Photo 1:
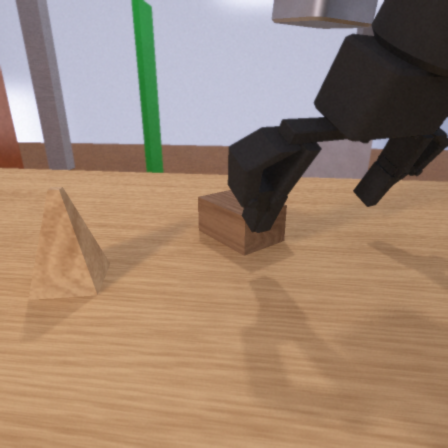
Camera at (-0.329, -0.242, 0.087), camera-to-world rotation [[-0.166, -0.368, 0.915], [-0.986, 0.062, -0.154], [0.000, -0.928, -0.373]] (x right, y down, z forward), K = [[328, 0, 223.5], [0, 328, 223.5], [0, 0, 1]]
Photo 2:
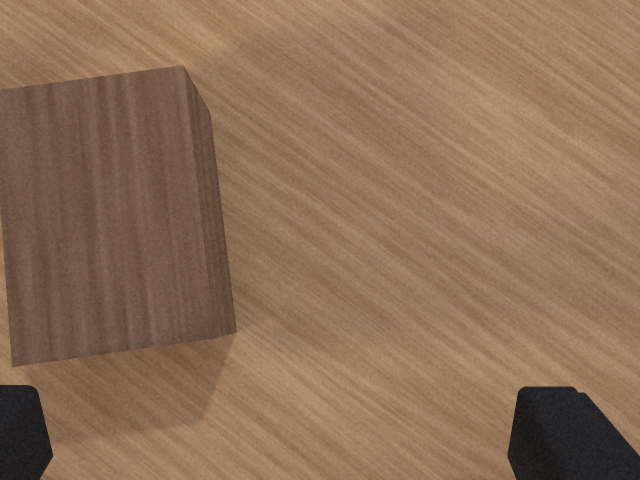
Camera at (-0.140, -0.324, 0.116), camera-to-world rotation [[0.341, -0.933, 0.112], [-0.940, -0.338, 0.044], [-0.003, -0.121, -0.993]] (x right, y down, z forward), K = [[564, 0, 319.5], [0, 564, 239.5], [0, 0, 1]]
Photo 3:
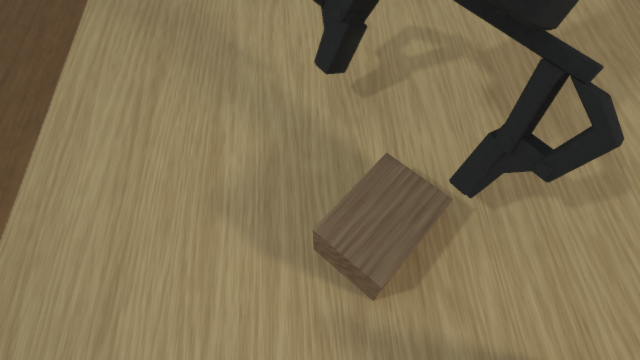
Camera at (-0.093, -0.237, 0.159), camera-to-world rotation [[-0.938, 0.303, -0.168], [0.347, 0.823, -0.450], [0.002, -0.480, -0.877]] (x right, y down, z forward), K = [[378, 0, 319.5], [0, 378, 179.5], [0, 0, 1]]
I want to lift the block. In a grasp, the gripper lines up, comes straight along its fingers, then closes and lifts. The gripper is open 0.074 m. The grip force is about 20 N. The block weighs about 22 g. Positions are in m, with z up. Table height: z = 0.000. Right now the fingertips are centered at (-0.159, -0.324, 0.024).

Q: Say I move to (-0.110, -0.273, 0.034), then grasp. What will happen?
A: The fingers miss it, and close on air.

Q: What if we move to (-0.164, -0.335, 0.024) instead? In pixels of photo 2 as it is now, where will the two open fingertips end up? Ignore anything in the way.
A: (101, 472) and (571, 474)

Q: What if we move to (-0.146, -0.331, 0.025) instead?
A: (114, 358) and (578, 359)

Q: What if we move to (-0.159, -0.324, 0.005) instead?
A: (95, 402) and (478, 403)
